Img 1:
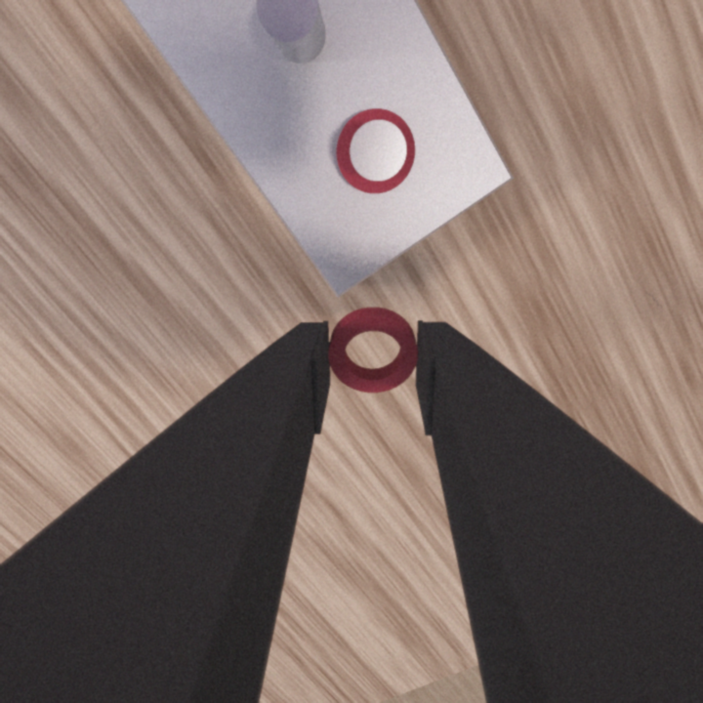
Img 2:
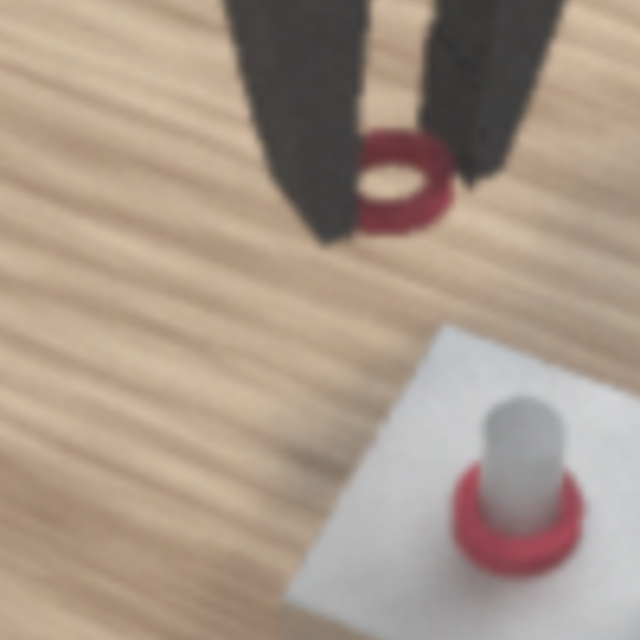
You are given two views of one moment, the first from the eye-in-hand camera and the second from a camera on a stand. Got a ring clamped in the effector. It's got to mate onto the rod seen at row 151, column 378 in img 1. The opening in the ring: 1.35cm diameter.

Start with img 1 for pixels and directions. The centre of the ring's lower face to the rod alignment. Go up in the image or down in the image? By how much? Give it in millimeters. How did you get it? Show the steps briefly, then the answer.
Leading end at [372, 345], rod at [378, 151]
Gap along the axis ≈ 10.2 mm
Pushed straight on, it lands at [371, 331]
Its miss has a component of 179.5 px down in the image
Scale that way ≈ 4.05 px/mm
Offset = 179.5 / 4.05 = 44.3 mm
Final answer: up, 44.3 mm
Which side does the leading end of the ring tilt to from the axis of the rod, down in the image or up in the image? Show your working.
Leading end at [372, 345]
10 mm back along its center line: [373, 367]
If it were straight, that would be at [373, 361]
The difference has a component of 5.8 px down in the image
At about 4.03 px/mm, that's 5.8 / 4.03 = 1.4 mm
Its tail end leans asin(1.4 / 10) = 8° that way, so its leading end points up in the image
Final answer: up
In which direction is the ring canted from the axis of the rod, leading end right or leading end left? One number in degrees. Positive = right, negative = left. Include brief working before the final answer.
Leading end at [372, 345]
10 mm back along its center line: [373, 367]
If it were straight, that would be at [373, 361]
The difference has a component of 0.1 px left
At about 4.4 px/mm, that's 0.1 / 4.4 = 0.0 mm
Its tail end leans asin(0.0 / 10) = 0° that way
Final answer: 0
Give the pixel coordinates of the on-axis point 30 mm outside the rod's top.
[383, 147]
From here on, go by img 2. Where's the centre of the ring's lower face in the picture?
[389, 195]
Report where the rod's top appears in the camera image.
[524, 430]
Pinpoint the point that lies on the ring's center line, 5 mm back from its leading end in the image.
[388, 171]
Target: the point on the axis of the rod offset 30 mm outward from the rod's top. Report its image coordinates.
[535, 302]
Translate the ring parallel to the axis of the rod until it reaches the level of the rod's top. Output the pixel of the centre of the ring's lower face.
[387, 237]
